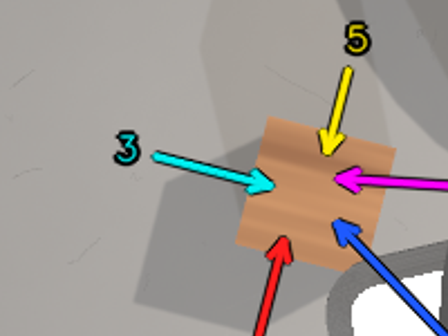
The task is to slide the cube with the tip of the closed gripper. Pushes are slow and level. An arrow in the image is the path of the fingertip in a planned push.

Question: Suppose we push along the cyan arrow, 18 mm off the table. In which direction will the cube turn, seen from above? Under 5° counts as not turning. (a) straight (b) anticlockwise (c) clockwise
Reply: a
